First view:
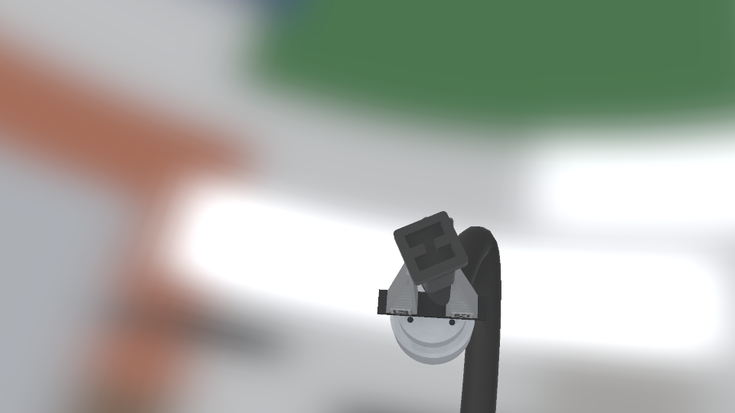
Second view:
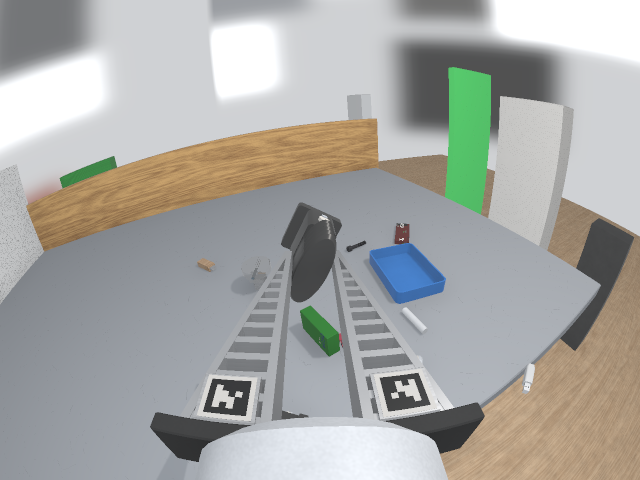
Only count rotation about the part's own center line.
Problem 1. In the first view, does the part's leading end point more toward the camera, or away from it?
Toward
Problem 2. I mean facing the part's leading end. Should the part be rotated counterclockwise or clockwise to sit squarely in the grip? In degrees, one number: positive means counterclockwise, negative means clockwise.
-26.1
